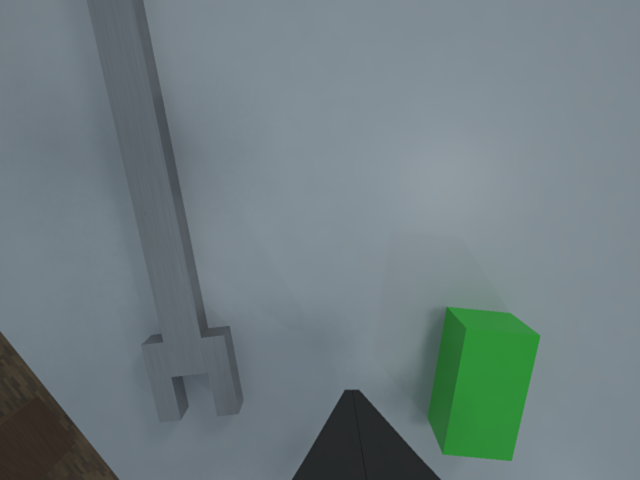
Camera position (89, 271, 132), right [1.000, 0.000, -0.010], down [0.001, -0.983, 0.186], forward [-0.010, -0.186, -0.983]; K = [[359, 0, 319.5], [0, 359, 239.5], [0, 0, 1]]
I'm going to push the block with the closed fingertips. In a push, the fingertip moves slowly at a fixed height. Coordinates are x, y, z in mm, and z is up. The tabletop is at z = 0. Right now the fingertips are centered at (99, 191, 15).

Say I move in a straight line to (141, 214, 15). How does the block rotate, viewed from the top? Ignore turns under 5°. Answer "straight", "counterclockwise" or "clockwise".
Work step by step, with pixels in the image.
The push goes from (351, 397) to (474, 340).
In the image, it goes mostly right.
The center of mass is at (478, 381). Projected to the push's height, it's at (484, 390).
The push's line passes above the center of mass.
Pushing right, above the center of mass, turns it clockwise.
Answer: clockwise
